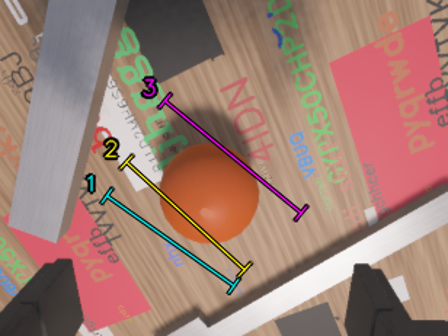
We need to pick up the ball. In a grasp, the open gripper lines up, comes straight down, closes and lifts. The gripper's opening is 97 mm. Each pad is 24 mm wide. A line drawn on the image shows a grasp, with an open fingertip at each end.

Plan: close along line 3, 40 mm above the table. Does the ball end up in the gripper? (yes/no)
no
